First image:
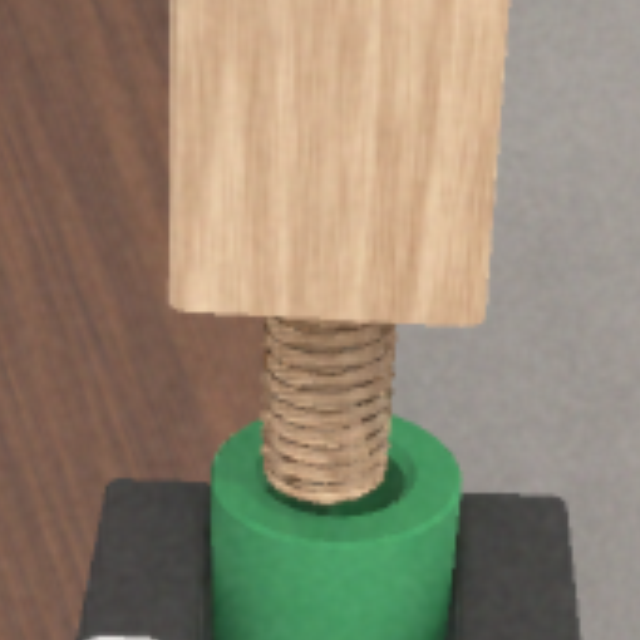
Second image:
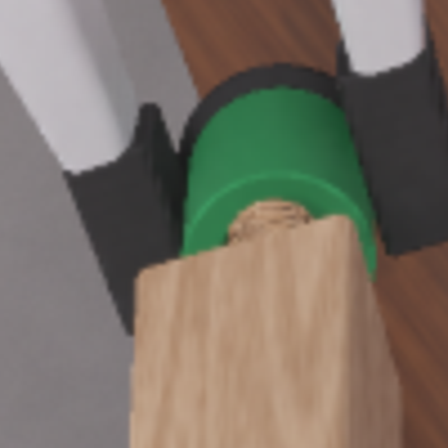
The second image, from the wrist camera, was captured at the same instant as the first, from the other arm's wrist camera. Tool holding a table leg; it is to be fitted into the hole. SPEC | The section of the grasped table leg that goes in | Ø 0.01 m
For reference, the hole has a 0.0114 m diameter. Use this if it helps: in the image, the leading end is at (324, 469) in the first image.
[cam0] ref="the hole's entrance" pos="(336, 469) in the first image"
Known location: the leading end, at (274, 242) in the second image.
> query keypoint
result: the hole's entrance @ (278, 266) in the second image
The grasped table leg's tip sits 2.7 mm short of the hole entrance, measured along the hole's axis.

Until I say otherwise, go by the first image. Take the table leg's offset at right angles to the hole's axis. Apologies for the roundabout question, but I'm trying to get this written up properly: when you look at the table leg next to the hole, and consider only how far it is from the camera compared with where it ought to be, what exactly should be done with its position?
Move it farther from the camera
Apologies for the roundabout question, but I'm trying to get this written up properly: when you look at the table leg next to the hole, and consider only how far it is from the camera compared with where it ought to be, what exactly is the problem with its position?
It's too close to the camera
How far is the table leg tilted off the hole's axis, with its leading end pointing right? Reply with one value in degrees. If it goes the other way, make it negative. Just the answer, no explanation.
0
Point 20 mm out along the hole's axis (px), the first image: (346, 240)
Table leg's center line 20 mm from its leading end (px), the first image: (334, 230)
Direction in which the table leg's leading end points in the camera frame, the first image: [-0.01, 0.75, 0.66]
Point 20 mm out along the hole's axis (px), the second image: (276, 368)
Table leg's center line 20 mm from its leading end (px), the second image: (271, 346)
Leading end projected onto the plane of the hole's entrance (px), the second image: (274, 229)
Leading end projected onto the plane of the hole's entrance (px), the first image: (323, 498)
